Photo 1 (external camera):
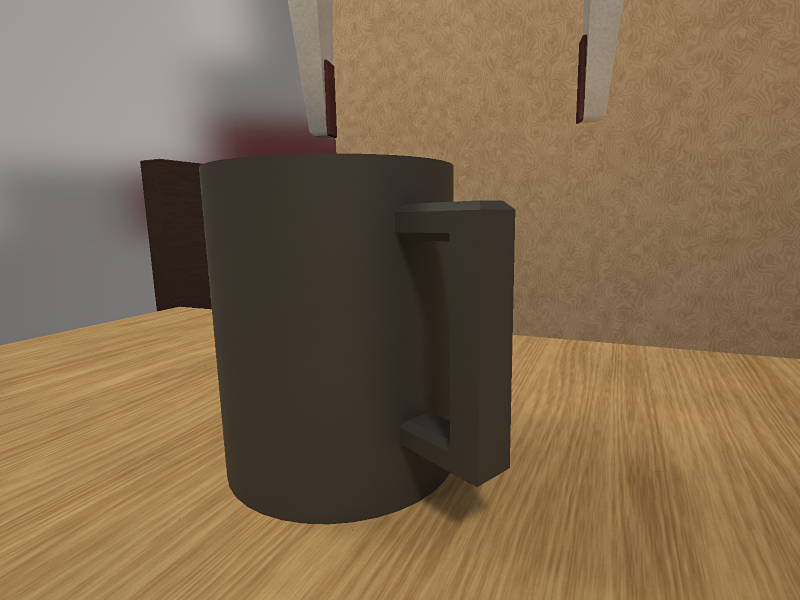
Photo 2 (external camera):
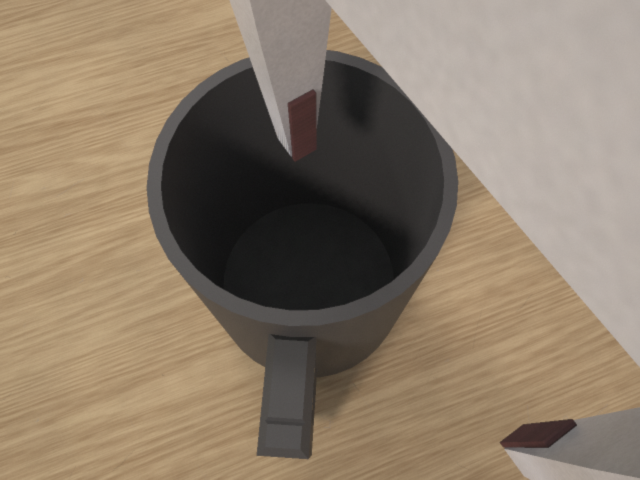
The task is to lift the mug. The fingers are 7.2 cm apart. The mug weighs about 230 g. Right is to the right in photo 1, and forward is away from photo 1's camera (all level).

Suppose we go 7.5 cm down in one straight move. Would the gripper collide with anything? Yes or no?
No
